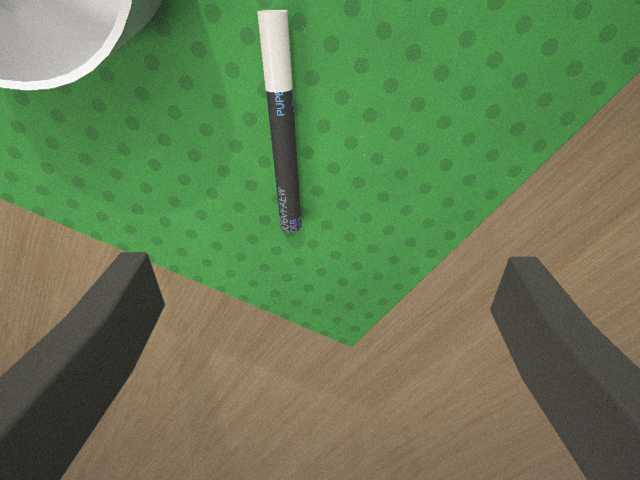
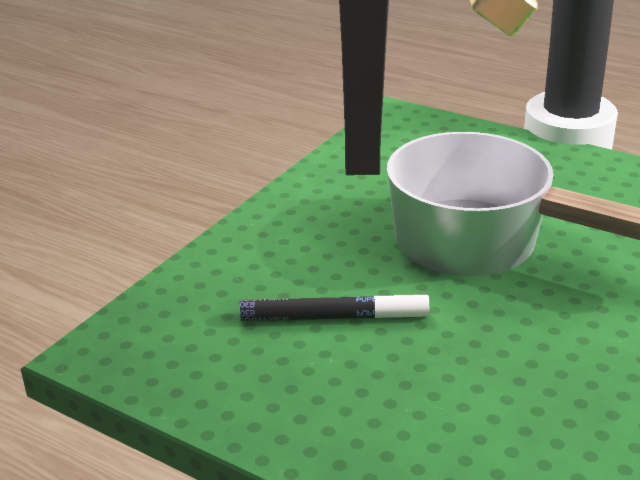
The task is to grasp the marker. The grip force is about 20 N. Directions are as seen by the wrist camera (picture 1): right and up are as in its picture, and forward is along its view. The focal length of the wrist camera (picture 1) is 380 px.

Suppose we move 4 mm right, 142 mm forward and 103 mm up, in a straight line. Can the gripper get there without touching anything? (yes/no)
no

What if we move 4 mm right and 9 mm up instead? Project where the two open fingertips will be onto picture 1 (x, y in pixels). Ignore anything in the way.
[170, 247] and [512, 251]

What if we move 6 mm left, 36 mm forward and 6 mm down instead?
[182, 286] and [436, 289]

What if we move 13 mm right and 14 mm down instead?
[203, 330] and [545, 335]

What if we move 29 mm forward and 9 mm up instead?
[191, 246] and [460, 249]
